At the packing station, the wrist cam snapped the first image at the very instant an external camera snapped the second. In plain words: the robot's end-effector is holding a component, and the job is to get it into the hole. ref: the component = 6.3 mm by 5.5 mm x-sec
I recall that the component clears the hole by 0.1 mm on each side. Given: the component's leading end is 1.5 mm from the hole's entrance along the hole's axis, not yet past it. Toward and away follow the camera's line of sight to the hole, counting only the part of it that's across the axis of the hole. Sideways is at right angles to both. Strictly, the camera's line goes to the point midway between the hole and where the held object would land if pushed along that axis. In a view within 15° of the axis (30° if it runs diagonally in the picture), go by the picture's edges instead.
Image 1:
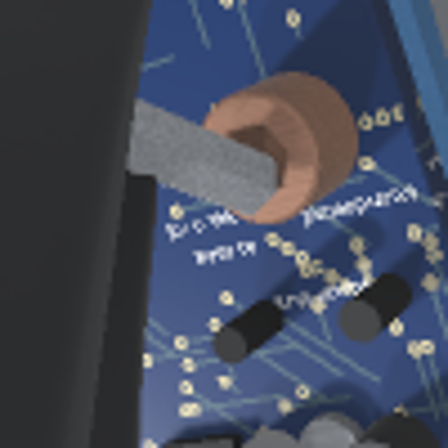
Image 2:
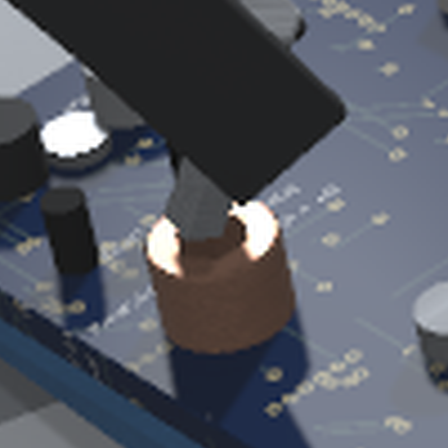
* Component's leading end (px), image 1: [252, 184]
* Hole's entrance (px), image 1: [255, 159]
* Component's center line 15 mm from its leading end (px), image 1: [143, 139]
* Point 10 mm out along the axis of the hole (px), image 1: [197, 190]
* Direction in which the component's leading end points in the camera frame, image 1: [0.60, 0.32, 0.73]
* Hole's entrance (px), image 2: [211, 236]
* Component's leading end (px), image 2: [196, 214]
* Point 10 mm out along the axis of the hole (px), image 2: [191, 149]
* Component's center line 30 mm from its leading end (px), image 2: [257, 42]
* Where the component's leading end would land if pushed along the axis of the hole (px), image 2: [199, 227]
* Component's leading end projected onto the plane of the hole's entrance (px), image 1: [260, 179]

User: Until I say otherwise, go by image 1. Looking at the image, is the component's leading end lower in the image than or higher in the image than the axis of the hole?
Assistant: Lower

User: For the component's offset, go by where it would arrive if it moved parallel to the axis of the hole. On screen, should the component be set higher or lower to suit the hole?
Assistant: higher

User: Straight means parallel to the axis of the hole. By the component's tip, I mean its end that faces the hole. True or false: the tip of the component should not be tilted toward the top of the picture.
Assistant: False

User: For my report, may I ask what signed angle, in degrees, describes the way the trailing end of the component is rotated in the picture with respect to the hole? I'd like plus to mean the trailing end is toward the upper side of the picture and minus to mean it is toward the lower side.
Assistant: +29.6°

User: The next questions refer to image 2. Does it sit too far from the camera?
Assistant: Yes.
